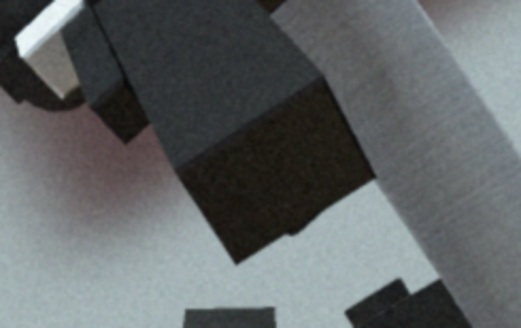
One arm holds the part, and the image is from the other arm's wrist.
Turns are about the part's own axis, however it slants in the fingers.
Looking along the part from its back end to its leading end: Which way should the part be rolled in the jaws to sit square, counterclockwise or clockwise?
Clockwise
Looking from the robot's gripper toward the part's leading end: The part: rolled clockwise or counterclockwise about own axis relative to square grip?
Counterclockwise
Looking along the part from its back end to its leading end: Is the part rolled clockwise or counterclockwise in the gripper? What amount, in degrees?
10° counterclockwise
